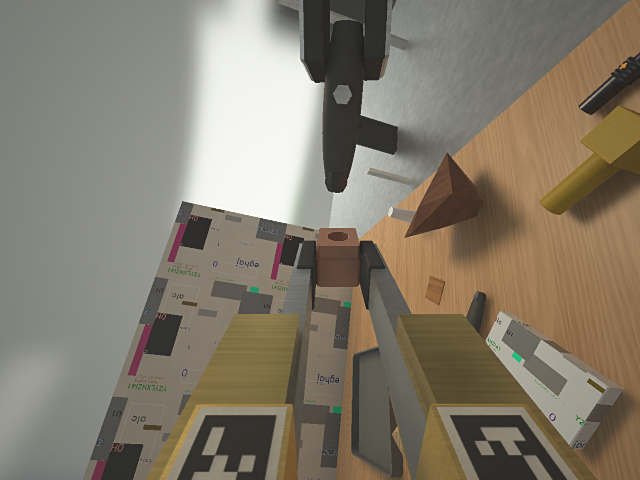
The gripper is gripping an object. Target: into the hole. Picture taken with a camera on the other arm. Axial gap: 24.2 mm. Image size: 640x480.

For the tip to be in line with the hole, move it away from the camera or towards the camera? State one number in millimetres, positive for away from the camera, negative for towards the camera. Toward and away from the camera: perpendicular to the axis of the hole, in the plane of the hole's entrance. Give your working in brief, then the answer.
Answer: Tip at (335, 190), hole at (338, 236)
Gap along the axis ≈ 24.2 mm
Pushed straight in, it lands at (334, 236)
Its miss has a component of 0.3 px towards the camera
Scale that way ≈ 0.89 px/mm
Offset = 0.3 / 0.89 = 0.3 mm
=> +0.3

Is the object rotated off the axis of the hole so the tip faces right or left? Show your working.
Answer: Tip at (335, 190)
50 mm back along its center line: (345, 62)
If it were straight, that would be at (338, 61)
The difference has a component of 7.6 px right
At about 2.63 px/mm, that's 7.6 / 2.63 = 2.9 mm
Its back end leans asin(2.9 / 50) = 3° that way, so its tip points left
=> Left

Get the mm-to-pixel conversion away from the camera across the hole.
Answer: 0.9

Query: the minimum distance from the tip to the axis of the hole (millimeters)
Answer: 1.8
